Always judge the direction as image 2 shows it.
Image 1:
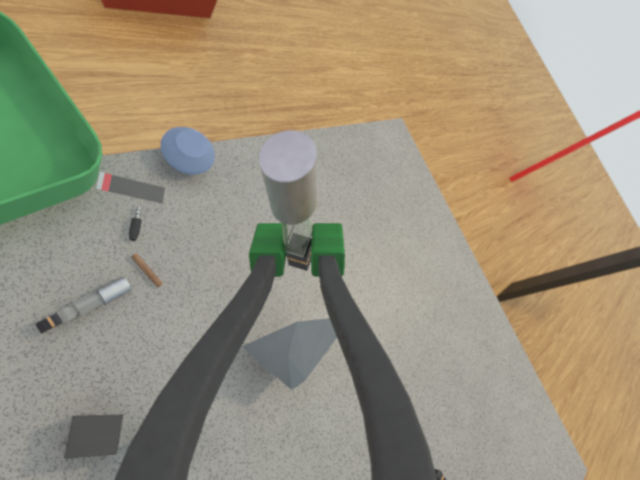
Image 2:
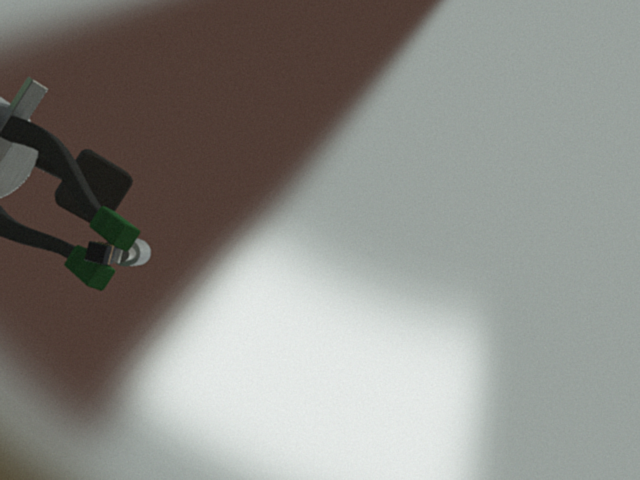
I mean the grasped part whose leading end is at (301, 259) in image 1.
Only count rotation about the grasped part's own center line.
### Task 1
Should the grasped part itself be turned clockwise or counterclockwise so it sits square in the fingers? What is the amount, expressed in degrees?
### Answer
Clockwise, 18°

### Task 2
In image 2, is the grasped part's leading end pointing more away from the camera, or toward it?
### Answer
Toward

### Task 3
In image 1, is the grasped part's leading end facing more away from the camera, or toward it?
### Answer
Away
